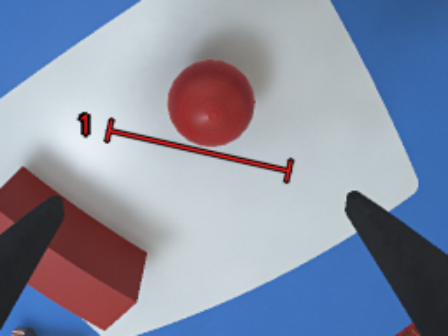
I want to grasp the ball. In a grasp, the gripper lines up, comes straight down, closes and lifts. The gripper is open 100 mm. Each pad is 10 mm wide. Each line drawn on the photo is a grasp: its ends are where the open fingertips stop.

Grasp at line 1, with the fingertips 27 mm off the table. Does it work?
No
